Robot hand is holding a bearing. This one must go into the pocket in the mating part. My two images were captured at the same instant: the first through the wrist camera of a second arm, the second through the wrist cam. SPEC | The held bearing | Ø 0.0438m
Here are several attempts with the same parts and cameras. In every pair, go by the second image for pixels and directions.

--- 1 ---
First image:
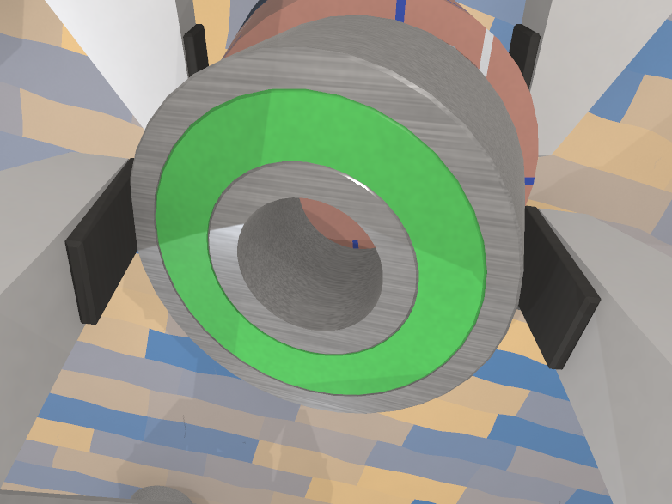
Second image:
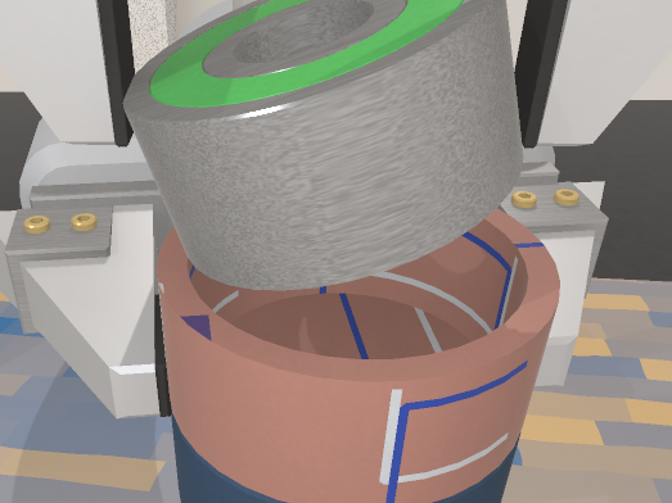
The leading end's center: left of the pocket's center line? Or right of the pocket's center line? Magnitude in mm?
left, 2 mm
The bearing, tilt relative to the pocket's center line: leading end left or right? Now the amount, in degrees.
right, 17°
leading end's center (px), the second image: (344, 189)
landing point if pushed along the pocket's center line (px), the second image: (340, 248)
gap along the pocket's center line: 9 mm

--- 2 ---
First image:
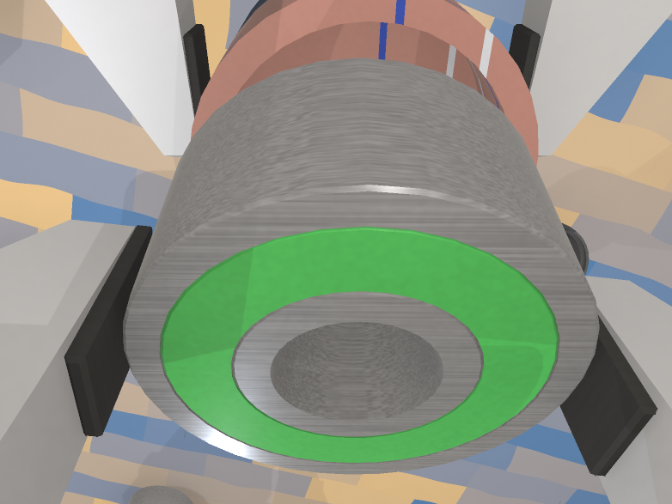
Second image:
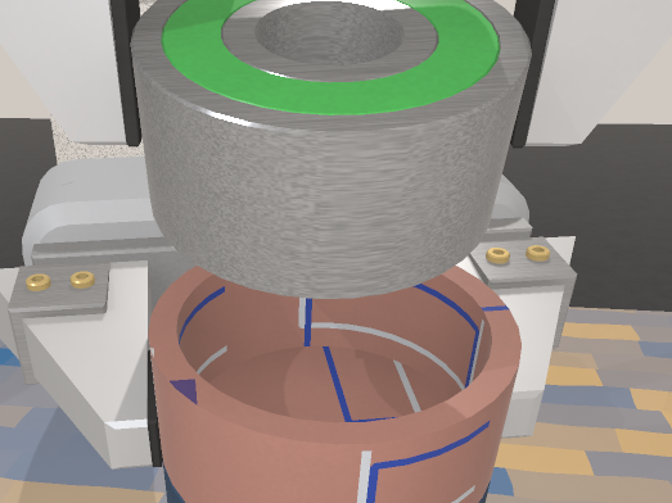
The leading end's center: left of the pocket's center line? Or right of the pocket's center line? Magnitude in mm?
left, 3 mm
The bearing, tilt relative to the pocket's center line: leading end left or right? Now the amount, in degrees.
left, 1°
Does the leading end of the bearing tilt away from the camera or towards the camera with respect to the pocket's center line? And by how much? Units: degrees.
away, 9°
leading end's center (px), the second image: (319, 187)
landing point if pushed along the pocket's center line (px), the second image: (314, 315)
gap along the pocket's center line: 20 mm
